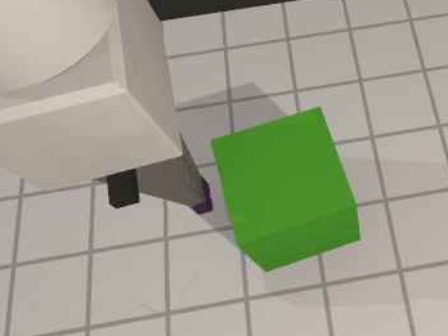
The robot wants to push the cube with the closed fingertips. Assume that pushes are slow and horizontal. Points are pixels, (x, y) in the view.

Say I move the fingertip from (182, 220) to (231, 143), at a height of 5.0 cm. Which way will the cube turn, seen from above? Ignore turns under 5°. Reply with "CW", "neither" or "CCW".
CW
